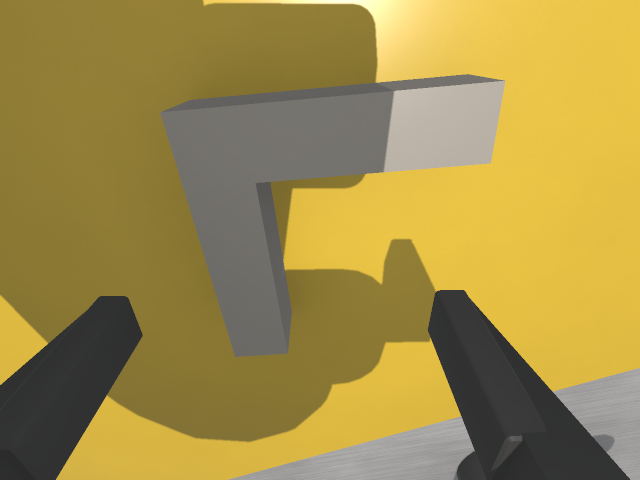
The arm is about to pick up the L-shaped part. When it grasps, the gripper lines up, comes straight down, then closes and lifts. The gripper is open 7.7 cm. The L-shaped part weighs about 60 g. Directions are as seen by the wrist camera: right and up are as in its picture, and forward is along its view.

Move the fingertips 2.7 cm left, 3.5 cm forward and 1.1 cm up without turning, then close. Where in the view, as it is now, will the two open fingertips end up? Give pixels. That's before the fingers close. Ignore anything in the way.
(115, 264) and (325, 260)

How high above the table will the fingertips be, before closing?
0.7 cm

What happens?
It's held firmly, and lifts cleanly.

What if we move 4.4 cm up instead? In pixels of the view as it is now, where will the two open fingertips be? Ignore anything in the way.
(136, 150) and (430, 144)

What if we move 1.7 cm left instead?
(72, 316) and (366, 311)

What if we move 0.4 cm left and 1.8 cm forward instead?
(157, 303) and (400, 298)

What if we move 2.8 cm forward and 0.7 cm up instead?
(181, 277) and (403, 274)
